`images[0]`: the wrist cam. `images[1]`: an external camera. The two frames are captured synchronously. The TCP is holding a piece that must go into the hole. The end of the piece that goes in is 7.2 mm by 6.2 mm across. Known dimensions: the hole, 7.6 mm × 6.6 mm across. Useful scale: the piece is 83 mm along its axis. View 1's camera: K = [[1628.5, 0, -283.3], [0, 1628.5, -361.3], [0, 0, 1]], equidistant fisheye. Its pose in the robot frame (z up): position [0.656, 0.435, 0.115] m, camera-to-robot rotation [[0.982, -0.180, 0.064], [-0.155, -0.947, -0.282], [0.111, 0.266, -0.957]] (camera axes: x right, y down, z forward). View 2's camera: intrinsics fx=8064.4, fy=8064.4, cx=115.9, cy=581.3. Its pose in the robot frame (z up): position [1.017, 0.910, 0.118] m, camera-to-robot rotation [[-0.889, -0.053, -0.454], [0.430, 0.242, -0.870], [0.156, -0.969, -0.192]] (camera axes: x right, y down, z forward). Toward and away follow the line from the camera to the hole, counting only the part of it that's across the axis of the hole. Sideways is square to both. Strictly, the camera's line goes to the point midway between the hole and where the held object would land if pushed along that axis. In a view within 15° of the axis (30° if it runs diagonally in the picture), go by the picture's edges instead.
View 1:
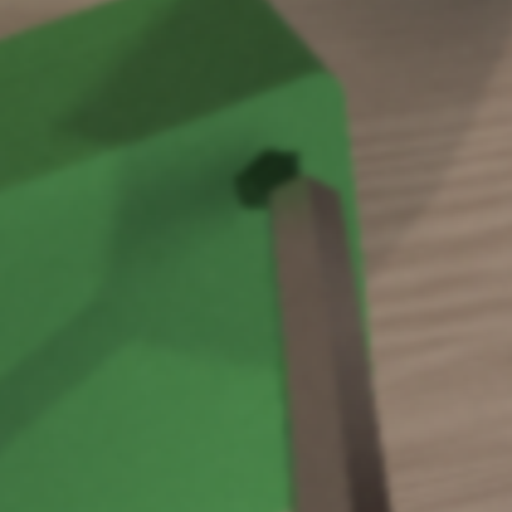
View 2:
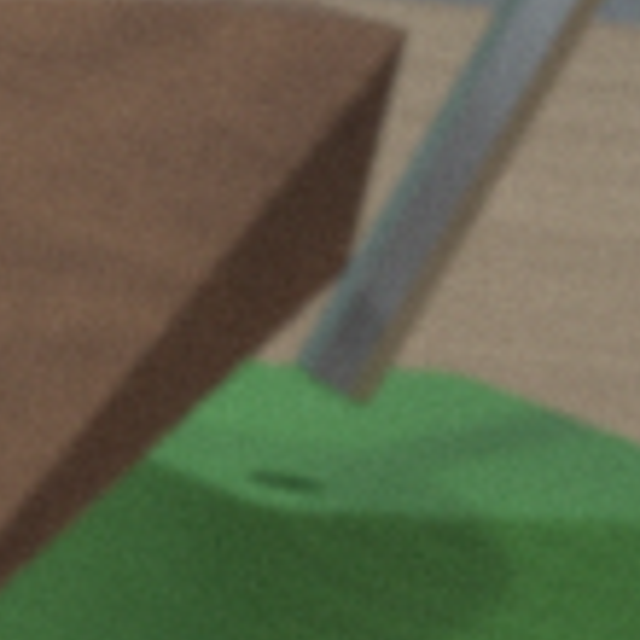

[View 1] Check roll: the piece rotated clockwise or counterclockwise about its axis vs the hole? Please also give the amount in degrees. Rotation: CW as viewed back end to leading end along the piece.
13° clockwise

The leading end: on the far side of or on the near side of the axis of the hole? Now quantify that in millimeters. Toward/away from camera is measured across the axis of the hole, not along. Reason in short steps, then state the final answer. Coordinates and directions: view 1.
View 1: leading end at (302, 206), hole at (269, 179)
View 2: leading end at (328, 387), hole at (287, 482)
Let g be the gap along the axis, d the offset away from view 1's camera, and s the offset to the right in view 1
s ≈ 1.1 mm
In view 1 it looks 3.7 mm out along the axis: 0.68 g + 0.73 d = 3.7
In view 2 it looks 8.2 mm out along the axis: 0.98 g + 0.1 d - 0.15 s = 8.2
Solving: g = 8.9 mm, d = -3.2 mm
Final answer: 3.2 mm to the near side

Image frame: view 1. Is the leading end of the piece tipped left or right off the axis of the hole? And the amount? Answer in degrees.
14° right

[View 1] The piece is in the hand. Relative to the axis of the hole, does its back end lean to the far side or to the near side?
Near side
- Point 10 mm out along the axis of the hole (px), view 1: (312, 241)
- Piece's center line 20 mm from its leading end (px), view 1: (320, 339)
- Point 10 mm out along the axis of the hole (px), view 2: (307, 363)
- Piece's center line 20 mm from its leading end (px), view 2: (452, 174)
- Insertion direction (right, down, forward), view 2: [-0.16, 0.97, 0.19]
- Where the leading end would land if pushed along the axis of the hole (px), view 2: (311, 492)
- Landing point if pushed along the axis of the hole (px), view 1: (264, 153)

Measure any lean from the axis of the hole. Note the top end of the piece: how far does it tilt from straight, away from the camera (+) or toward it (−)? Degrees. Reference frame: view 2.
4°

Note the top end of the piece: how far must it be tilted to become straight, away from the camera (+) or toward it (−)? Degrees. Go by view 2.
-4°
